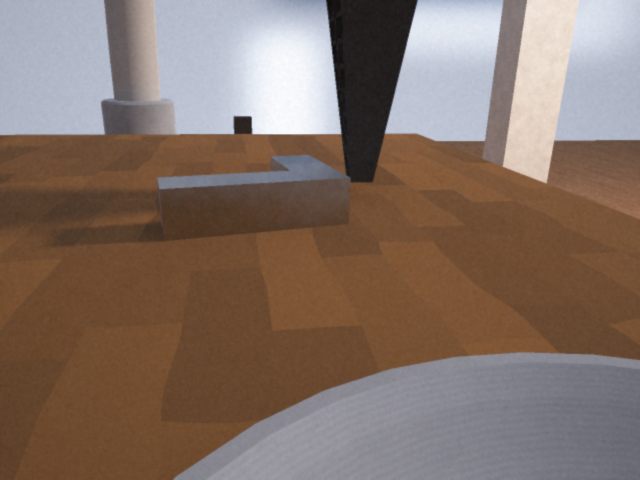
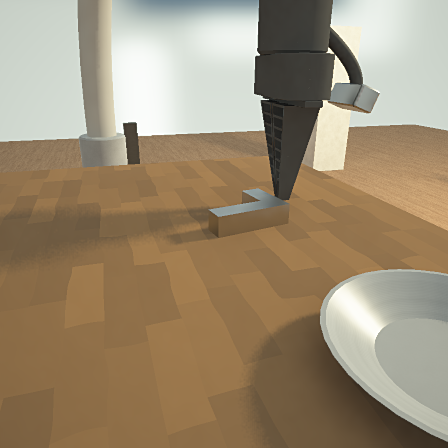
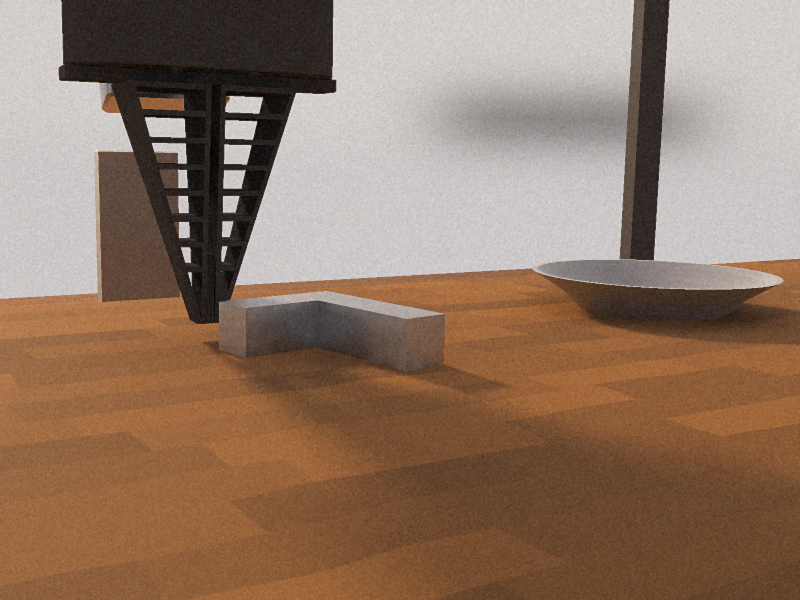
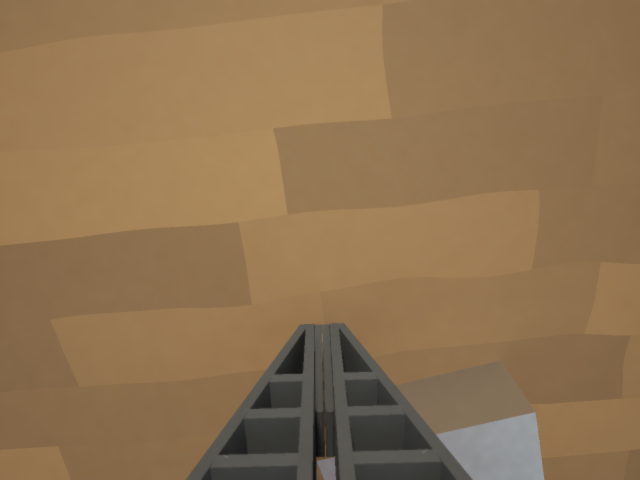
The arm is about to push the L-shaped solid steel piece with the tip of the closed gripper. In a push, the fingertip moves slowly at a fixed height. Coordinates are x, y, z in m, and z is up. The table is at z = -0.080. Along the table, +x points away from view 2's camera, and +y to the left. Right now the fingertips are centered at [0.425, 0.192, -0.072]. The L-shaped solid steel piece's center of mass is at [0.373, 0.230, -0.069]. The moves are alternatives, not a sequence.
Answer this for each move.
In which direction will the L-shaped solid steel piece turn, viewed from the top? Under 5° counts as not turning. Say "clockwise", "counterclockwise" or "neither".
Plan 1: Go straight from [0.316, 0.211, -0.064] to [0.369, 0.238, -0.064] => clockwise
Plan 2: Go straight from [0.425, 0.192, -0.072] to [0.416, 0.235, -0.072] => counterclockwise
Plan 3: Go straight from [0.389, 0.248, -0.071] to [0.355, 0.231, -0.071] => counterclockwise
